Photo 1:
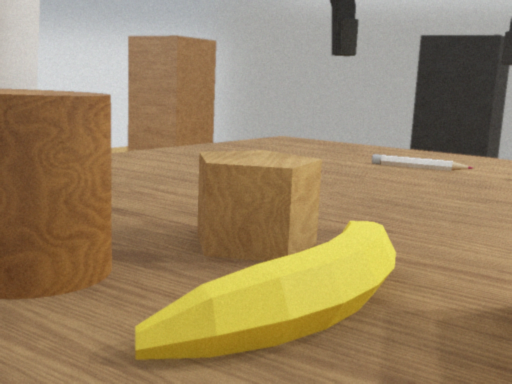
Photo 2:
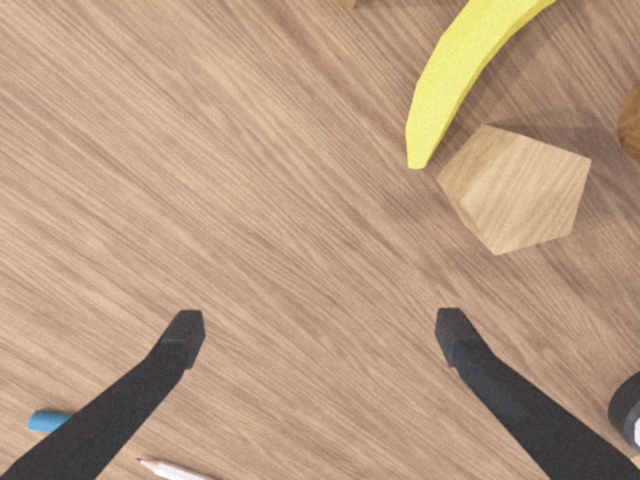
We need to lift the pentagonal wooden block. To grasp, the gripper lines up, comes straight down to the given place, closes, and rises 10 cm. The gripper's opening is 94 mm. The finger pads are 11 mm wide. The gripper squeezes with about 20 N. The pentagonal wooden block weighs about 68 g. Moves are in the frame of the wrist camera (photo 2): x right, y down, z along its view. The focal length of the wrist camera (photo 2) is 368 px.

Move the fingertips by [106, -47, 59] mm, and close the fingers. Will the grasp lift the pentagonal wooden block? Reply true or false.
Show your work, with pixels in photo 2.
Open fingertips: [424, 217] and [590, 216]
Their height above the table: 24 mm
Way in: clear.
The fingers overlap it by 19 mm from their tips.
Width at the pads: 51 mm
Once gripped, the pads press on it about 20° from head-on.
Weight: about 68 g
Center of mass: [506, 187], 17 mm horizontally from the middle of where it's gripped
The pads can hold that.
Answer: true

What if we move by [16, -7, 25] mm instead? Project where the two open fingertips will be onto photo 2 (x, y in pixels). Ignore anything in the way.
[253, 296] and [452, 295]

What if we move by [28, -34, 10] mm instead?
[276, 239] and [492, 237]
